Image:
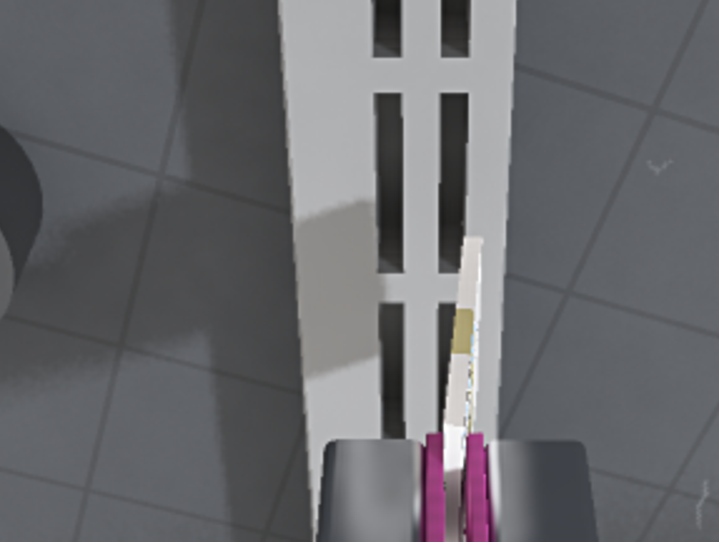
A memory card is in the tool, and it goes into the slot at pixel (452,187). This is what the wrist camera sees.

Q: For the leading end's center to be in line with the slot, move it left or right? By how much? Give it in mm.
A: 1.6 mm left
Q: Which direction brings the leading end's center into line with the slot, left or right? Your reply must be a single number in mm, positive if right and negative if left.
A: -1.6
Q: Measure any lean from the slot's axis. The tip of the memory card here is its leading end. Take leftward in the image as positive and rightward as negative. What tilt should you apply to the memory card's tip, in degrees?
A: 5°
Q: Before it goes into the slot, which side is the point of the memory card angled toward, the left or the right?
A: It's angled toward the right.
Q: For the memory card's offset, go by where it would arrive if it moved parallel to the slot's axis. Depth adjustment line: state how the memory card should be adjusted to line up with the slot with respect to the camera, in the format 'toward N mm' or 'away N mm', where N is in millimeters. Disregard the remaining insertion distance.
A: toward 9.9 mm
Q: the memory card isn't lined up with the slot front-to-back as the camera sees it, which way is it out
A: back, away from the camera
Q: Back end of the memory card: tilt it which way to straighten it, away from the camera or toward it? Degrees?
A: Toward the camera, 6°
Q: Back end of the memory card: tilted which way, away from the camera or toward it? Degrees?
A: Away from the camera, 6°
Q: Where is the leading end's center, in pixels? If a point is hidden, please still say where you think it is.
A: (470, 315)
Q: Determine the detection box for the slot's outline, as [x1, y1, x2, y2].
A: [438, 92, 469, 273]
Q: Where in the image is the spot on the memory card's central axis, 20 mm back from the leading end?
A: (459, 429)
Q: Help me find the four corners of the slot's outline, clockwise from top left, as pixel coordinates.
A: (439, 92), (469, 92), (464, 273), (438, 273)
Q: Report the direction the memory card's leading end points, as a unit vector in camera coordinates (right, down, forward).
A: [0.09, -0.71, 0.70]
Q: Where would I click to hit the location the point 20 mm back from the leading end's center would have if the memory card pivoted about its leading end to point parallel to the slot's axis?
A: (475, 416)
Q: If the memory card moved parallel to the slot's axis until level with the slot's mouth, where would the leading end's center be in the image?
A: (468, 254)
